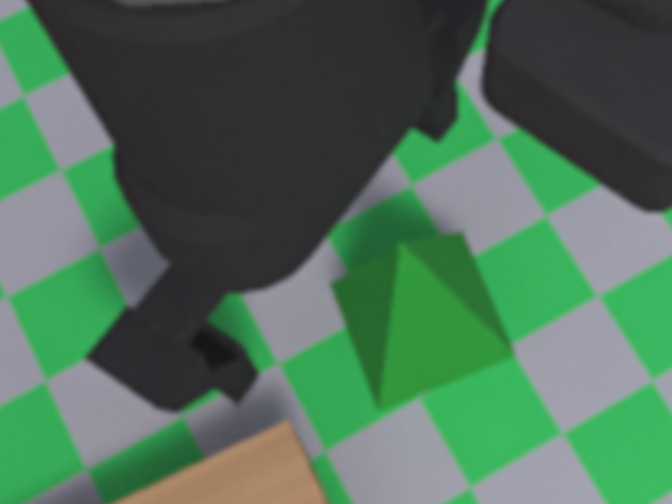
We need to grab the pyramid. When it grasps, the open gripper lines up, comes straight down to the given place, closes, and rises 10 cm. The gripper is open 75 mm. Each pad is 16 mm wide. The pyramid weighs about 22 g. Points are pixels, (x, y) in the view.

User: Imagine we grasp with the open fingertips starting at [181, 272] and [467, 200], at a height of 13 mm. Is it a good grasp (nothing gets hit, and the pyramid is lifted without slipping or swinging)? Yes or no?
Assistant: No
